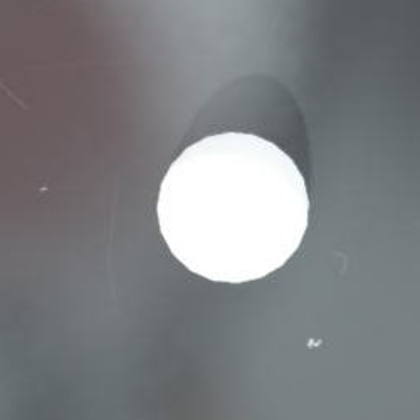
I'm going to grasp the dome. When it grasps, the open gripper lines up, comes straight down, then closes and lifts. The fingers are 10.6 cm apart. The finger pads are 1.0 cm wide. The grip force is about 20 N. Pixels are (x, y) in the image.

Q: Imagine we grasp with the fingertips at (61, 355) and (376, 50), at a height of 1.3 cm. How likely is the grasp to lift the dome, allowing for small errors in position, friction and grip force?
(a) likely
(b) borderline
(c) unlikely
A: c
